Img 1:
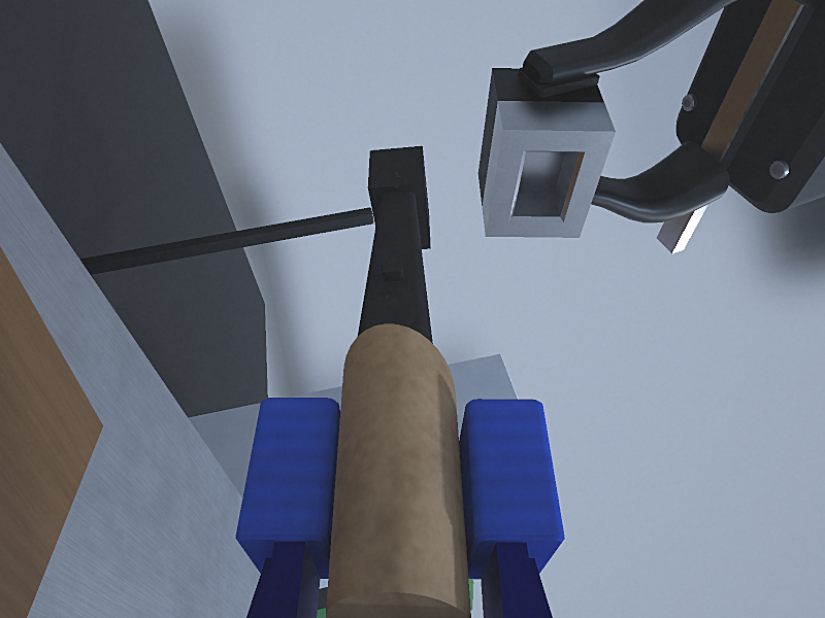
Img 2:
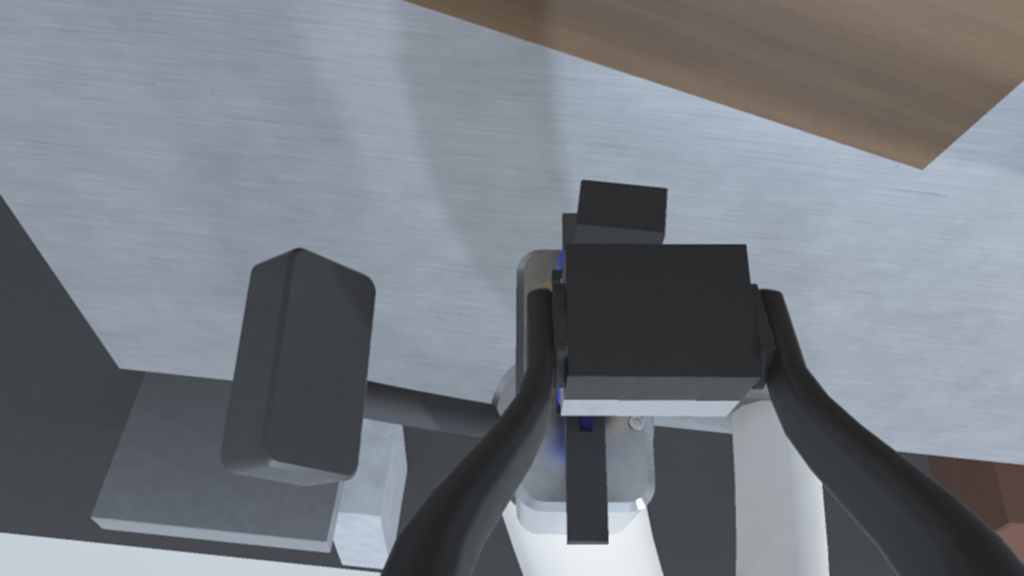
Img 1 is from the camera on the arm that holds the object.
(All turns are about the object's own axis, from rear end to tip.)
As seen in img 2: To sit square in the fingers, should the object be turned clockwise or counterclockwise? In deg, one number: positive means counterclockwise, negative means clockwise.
7
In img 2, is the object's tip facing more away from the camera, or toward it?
toward
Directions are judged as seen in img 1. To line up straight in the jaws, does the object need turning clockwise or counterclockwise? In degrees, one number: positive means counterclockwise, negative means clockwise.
-7
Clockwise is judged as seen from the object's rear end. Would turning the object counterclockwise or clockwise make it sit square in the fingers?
clockwise
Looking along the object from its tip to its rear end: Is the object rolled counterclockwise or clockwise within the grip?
clockwise
